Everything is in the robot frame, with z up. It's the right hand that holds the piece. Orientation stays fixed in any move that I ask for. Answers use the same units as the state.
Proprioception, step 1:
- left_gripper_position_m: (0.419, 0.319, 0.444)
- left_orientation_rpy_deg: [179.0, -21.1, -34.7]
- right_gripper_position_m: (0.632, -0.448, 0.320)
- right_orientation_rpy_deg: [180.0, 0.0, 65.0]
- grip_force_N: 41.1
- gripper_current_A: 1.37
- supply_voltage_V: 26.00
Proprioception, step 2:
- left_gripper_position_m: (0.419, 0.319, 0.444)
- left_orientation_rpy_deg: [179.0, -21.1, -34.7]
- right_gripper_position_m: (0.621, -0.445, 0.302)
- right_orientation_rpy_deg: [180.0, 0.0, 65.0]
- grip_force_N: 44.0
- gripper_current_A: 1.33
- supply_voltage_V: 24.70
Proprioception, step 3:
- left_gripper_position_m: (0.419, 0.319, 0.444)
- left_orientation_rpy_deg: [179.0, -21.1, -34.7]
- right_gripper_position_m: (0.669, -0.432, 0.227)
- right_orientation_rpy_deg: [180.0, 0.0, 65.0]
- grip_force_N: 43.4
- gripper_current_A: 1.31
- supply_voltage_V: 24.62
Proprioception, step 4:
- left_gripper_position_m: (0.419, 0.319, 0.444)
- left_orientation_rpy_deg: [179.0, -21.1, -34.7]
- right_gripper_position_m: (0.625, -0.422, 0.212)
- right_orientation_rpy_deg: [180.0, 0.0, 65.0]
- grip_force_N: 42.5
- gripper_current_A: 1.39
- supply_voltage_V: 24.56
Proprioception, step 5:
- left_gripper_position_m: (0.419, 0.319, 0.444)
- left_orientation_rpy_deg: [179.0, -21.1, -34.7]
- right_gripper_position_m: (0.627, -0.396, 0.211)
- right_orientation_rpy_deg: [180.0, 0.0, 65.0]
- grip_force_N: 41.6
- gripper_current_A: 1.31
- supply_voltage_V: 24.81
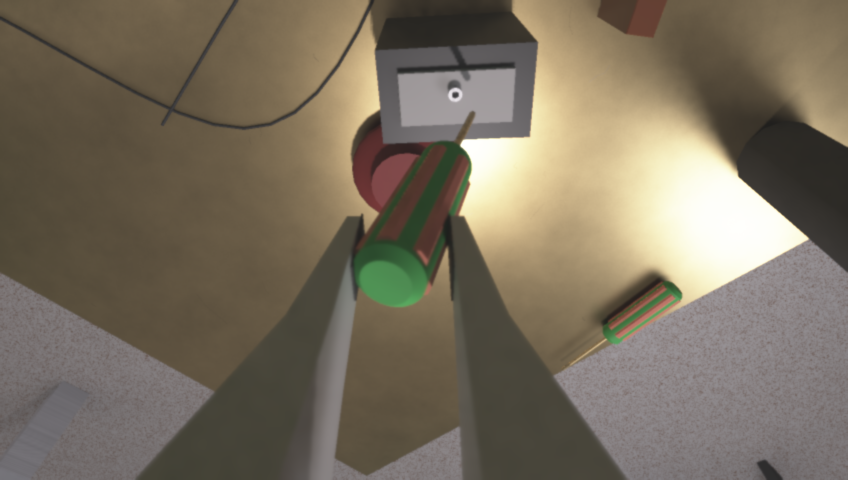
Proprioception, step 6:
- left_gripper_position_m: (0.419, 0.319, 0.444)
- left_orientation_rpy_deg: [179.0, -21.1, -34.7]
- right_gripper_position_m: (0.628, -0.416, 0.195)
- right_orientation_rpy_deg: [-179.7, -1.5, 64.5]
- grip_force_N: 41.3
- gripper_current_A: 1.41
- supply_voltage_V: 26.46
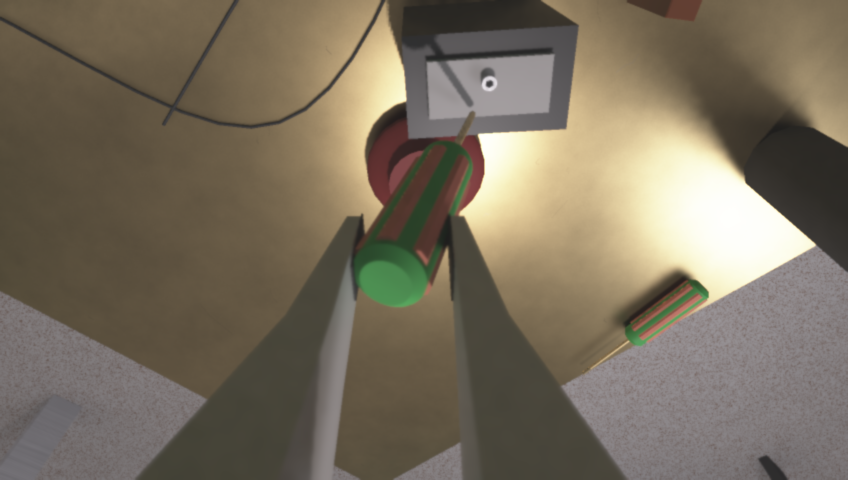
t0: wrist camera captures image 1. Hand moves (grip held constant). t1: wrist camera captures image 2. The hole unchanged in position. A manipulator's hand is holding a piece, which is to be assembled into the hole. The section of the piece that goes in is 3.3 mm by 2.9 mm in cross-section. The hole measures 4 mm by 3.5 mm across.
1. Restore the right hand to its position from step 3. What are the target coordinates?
(0.669, -0.432, 0.227)
